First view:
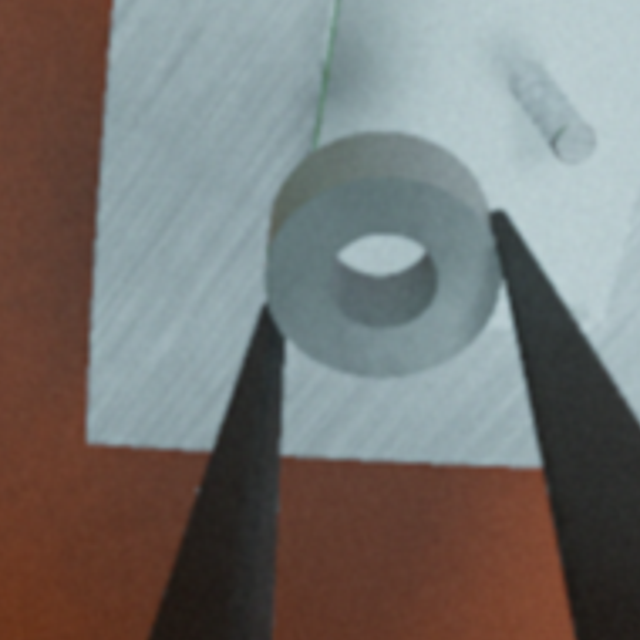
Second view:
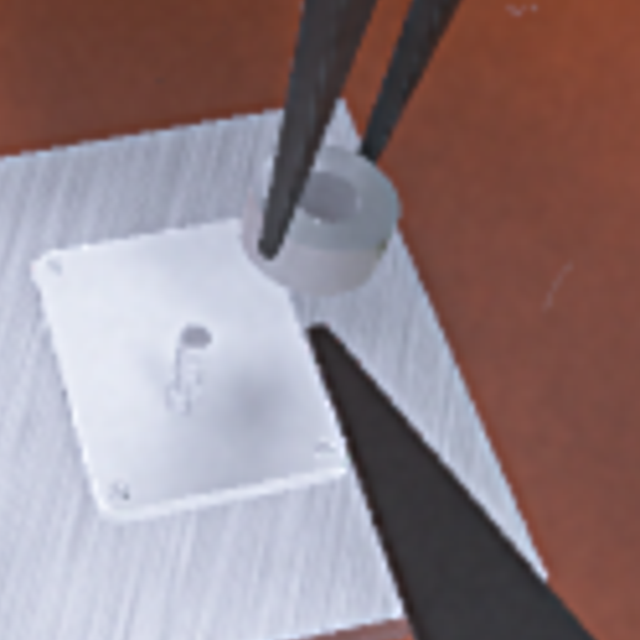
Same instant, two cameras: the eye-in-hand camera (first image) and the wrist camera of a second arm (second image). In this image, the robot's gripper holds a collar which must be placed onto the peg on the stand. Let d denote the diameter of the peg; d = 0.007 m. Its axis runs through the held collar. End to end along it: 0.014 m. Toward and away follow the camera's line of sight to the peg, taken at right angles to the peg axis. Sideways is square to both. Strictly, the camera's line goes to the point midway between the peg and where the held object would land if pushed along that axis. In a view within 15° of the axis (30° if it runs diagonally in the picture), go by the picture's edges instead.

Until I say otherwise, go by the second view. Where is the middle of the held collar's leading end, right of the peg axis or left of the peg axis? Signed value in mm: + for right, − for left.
18.9
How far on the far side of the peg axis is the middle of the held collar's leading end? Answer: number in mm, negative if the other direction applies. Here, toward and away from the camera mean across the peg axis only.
25.7
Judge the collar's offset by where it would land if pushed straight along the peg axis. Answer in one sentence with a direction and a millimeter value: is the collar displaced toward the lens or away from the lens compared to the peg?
It is displaced 25.7 mm away from the lens.
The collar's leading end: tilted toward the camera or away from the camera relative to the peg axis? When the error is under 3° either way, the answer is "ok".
Toward
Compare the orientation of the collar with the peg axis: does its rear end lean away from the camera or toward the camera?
Away
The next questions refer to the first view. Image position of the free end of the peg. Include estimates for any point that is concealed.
(575, 143)
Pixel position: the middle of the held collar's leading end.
(380, 230)
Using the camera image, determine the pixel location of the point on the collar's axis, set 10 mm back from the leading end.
(382, 267)
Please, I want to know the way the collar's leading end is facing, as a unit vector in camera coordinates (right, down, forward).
[0.00, -0.55, 0.83]
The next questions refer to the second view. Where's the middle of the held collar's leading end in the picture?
(309, 241)
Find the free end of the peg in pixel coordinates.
(195, 336)
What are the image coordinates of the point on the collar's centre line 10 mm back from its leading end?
(321, 209)
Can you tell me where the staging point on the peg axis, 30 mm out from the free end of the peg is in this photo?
(213, 253)
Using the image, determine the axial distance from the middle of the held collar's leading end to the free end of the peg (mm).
8.7 mm
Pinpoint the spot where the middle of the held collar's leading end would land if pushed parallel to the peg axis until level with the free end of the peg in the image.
(302, 264)
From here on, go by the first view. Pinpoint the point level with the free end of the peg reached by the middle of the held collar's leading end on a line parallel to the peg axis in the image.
(372, 204)
